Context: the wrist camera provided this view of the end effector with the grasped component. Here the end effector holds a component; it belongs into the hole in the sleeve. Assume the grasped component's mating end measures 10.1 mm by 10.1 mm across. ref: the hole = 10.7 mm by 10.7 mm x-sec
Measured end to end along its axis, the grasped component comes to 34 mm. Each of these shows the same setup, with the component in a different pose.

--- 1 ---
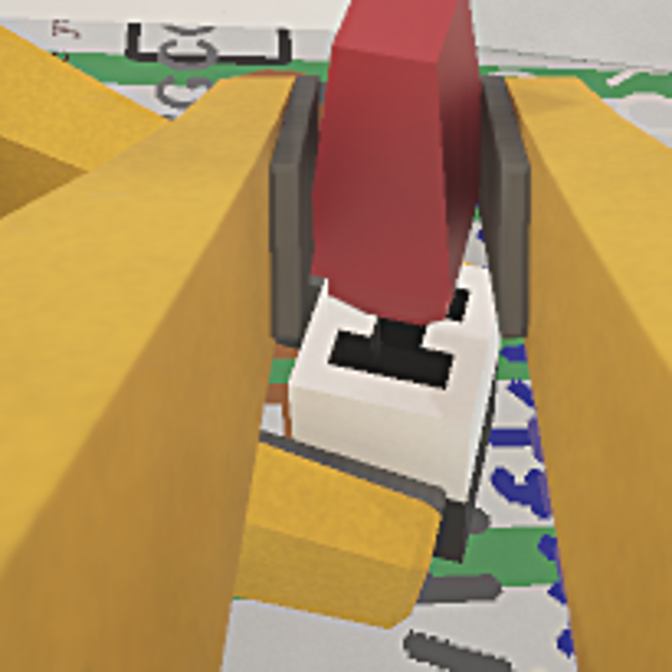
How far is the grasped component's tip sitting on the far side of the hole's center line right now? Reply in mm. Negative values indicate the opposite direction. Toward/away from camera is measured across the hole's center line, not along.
0.2
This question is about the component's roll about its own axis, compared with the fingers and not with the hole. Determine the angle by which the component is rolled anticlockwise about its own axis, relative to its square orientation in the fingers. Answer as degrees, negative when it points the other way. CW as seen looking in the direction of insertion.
-14.1
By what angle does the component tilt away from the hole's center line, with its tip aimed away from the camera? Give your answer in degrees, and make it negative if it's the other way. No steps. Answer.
0.0
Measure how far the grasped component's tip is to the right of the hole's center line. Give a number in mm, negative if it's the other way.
0.0
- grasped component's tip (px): (401, 296)
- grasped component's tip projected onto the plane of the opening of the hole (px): (401, 324)

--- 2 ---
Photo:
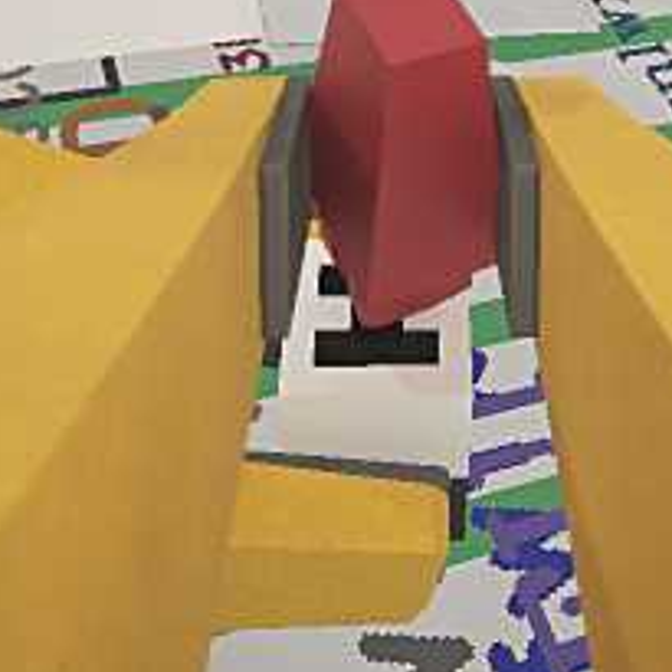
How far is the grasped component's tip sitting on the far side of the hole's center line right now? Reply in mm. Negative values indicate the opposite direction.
1.5
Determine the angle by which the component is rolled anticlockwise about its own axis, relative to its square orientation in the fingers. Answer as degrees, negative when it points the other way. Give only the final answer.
23.5
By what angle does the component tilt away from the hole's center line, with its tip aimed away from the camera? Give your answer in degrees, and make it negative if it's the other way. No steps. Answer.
0.3
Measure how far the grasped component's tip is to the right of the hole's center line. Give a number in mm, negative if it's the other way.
1.3
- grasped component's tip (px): (391, 296)
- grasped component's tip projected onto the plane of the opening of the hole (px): (391, 298)

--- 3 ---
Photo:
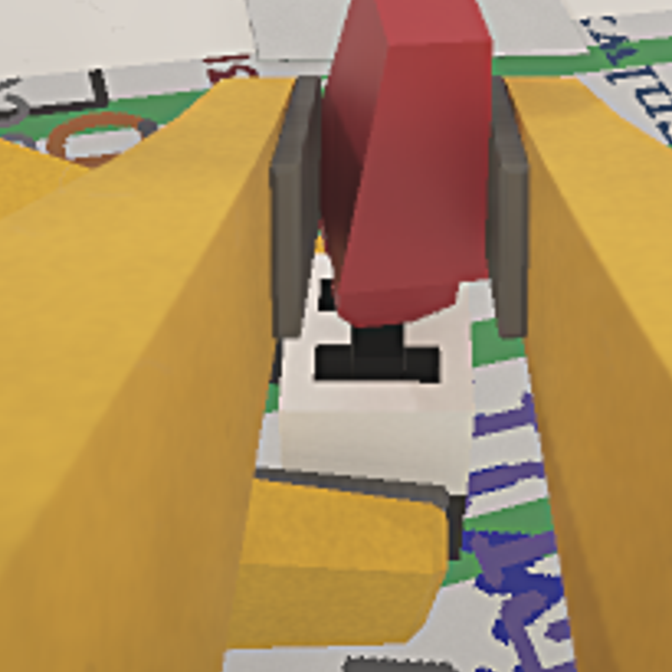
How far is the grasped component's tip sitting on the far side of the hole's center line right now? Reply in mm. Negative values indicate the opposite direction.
1.9
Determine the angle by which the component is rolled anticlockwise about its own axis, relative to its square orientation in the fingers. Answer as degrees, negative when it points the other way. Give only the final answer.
11.7
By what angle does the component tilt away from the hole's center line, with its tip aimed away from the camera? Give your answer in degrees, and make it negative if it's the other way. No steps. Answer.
-1.9
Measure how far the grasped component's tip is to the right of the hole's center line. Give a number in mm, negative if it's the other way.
0.1
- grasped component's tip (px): (379, 301)
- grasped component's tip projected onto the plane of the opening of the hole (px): (379, 310)

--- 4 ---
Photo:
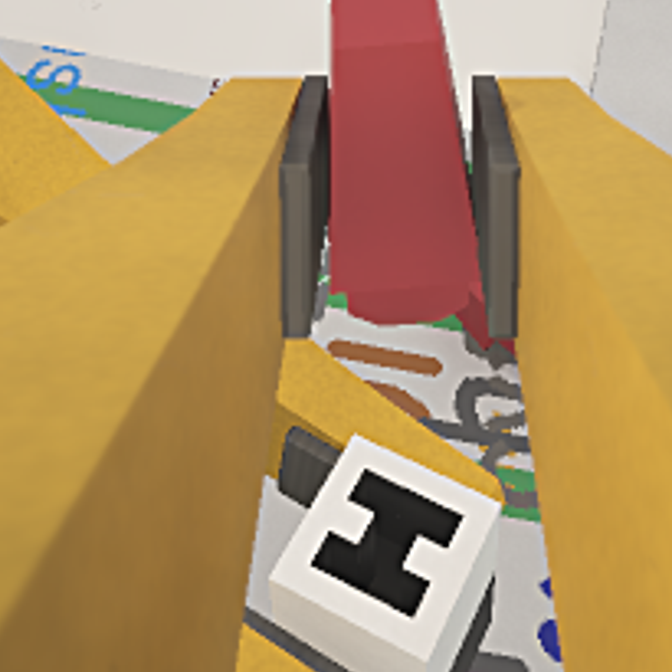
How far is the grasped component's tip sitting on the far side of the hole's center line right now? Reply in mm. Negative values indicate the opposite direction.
8.8
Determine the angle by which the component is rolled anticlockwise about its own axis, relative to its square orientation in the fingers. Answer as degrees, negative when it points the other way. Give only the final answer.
3.2
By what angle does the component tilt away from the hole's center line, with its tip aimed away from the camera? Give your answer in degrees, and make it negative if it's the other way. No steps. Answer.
-1.7
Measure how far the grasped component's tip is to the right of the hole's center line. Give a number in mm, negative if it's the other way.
1.9
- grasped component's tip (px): (408, 300)
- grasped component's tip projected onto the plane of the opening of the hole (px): (407, 452)

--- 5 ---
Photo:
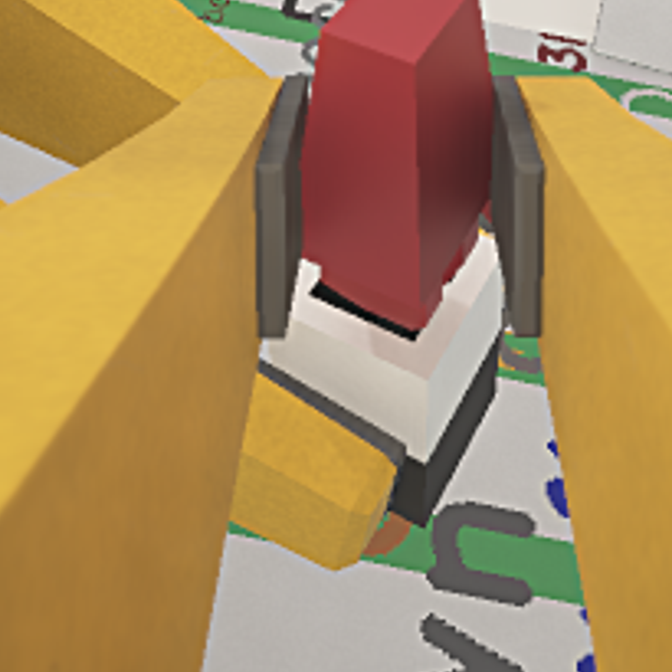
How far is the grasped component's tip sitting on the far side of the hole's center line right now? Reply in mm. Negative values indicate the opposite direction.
-2.9
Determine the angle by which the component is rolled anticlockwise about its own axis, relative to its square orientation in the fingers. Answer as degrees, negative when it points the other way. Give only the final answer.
-27.9
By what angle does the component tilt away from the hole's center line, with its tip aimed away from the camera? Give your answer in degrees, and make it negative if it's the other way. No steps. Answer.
0.0
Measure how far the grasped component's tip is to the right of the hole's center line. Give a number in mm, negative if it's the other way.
1.0
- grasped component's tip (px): (400, 298)
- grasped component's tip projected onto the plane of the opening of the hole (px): (400, 300)

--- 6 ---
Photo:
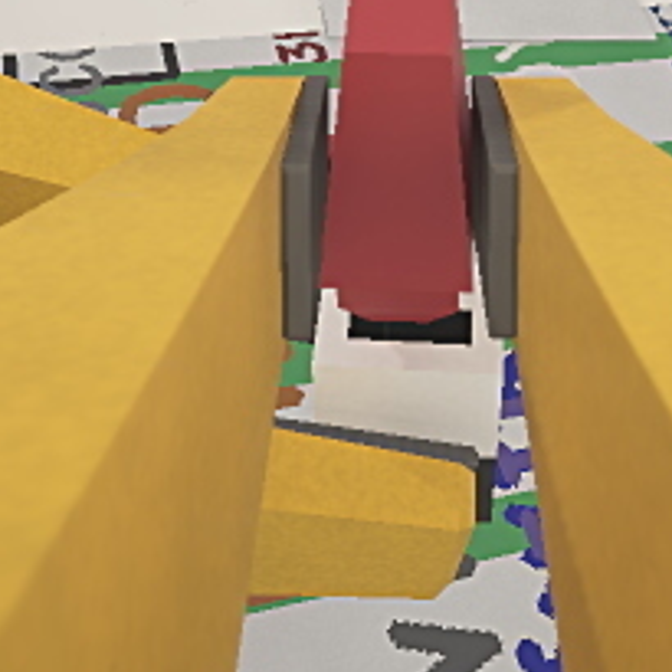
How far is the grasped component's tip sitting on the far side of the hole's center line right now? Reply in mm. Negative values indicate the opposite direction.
-0.9
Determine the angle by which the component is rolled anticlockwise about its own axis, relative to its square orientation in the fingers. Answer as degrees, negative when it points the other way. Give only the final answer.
-2.6
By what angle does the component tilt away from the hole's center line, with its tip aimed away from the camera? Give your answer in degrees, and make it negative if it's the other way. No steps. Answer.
0.1
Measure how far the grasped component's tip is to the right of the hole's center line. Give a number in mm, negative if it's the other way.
-1.1
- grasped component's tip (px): (400, 297)
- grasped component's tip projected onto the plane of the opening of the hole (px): (400, 298)
